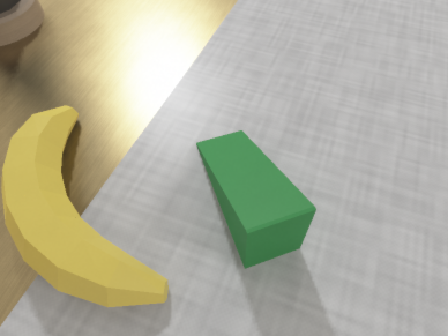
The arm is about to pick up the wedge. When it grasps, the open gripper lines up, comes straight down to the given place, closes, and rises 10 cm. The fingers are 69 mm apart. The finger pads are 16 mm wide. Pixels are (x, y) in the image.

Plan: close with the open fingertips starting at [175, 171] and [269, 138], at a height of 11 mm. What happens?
It's held firmly, and lifts cleanly.
